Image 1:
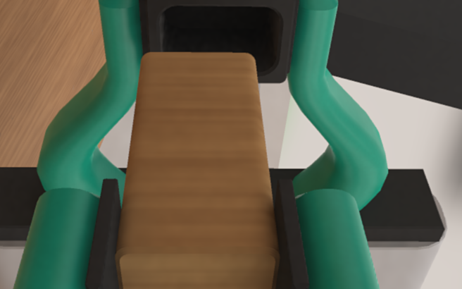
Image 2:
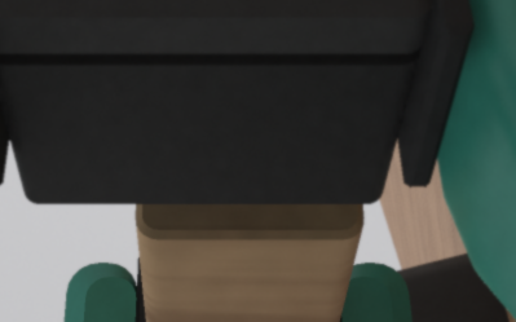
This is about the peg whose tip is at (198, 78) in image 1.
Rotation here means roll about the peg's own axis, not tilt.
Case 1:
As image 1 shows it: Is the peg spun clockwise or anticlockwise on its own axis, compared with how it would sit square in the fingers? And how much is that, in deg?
0 degrees
